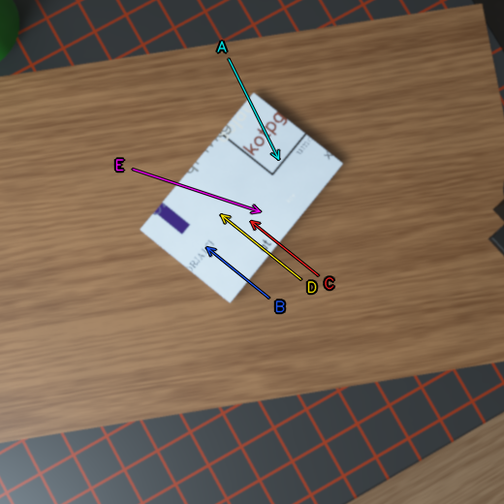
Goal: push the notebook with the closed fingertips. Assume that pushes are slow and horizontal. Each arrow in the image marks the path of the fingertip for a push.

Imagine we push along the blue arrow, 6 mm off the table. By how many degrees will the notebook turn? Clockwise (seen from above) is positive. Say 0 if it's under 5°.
27
